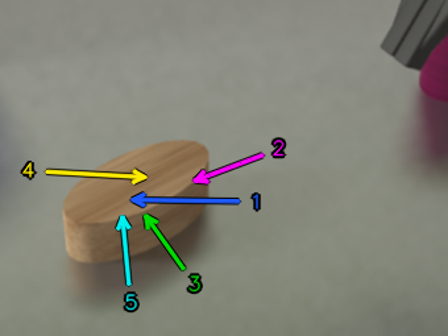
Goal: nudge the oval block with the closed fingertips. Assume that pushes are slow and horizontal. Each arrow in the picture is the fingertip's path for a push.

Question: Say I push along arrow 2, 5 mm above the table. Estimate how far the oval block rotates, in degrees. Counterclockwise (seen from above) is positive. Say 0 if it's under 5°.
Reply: 0
